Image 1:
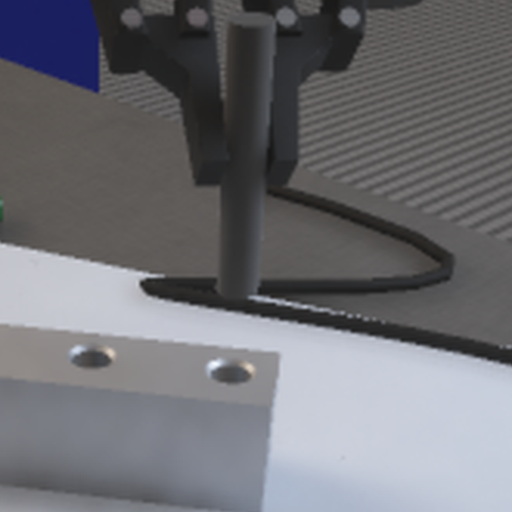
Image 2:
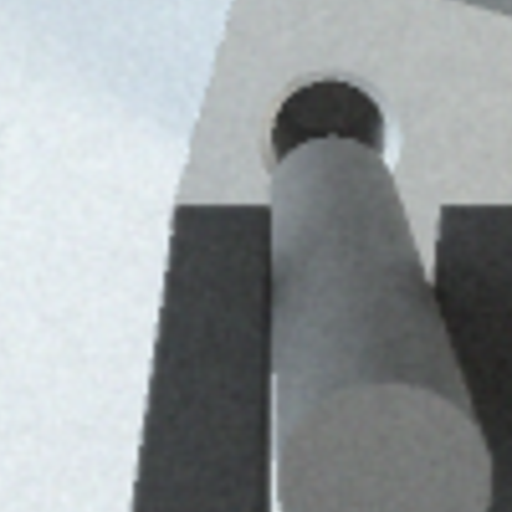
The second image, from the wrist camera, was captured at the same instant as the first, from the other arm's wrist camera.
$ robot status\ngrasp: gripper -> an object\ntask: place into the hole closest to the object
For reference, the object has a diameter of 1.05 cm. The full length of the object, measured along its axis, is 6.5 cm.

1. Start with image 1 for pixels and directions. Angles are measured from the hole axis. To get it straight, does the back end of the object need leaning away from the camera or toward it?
Away from the camera
